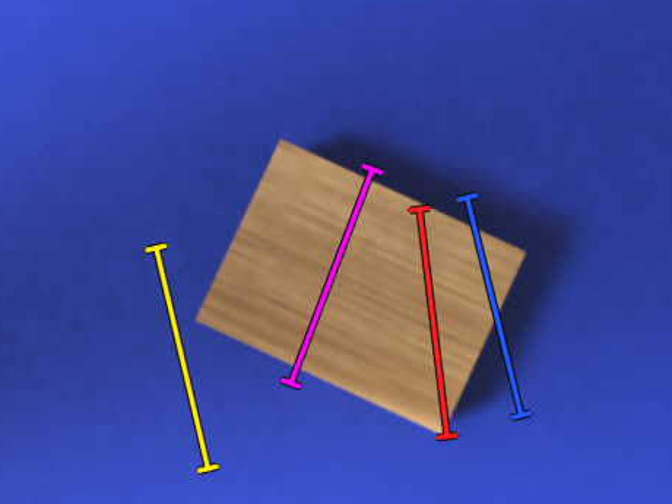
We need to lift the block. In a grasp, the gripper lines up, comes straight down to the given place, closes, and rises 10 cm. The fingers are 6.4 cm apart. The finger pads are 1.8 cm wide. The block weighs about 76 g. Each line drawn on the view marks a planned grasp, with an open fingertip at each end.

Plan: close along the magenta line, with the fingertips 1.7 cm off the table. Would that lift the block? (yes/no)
yes
